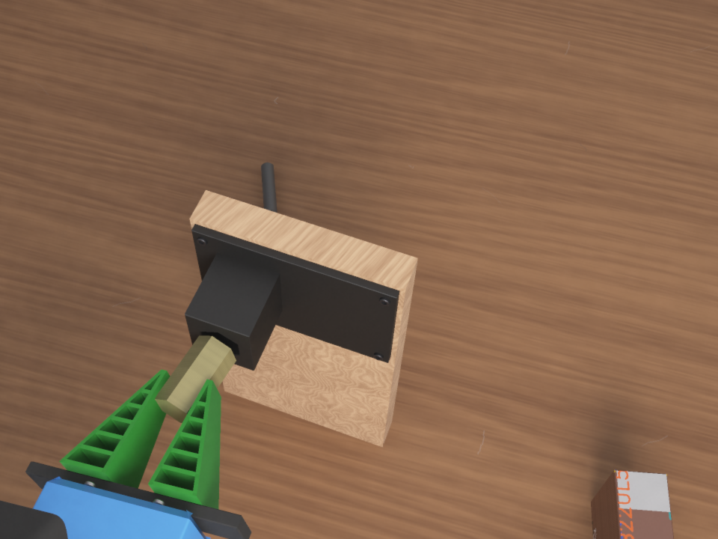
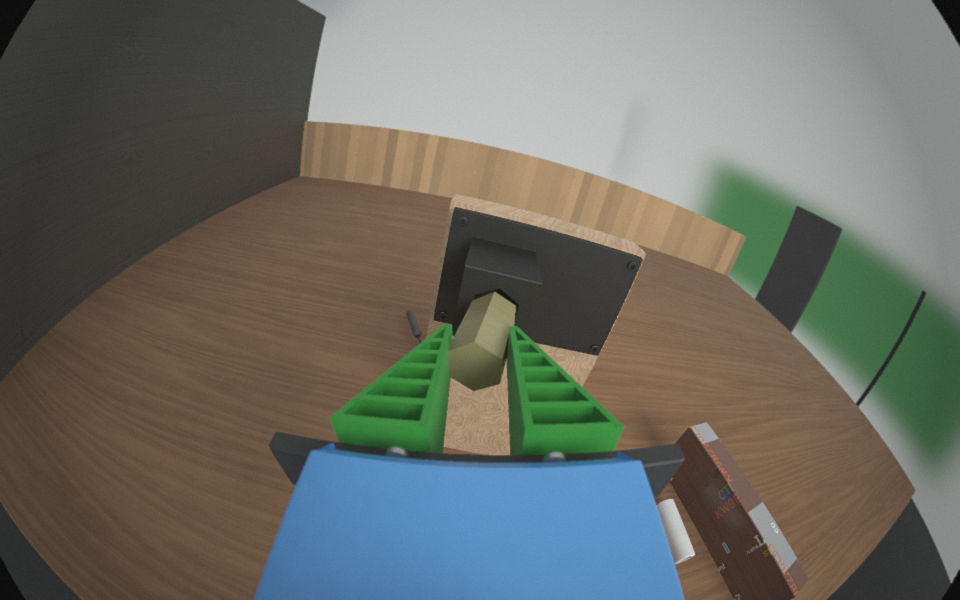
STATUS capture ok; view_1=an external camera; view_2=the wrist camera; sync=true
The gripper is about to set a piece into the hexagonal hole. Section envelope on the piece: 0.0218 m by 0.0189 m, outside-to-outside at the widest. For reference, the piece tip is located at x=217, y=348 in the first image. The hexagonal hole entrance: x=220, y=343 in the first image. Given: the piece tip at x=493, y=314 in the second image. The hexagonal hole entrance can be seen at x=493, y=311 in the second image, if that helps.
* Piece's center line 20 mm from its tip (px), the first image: x=195, y=380
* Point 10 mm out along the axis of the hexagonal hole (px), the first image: x=211, y=360
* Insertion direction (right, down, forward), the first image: [0.34, -0.79, 0.51]
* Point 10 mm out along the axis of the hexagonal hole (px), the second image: x=492, y=323
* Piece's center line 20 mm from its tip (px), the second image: x=484, y=339
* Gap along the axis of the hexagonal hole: 3 mm
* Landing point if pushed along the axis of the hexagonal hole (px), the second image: x=493, y=311
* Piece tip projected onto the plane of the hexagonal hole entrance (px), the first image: x=220, y=343

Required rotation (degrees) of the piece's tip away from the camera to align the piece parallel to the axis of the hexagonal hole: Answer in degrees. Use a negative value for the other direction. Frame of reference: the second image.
-1

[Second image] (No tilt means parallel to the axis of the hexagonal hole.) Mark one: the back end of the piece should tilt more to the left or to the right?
right

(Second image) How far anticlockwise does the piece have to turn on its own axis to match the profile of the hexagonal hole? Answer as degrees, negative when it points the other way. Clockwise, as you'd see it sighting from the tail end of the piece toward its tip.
-11
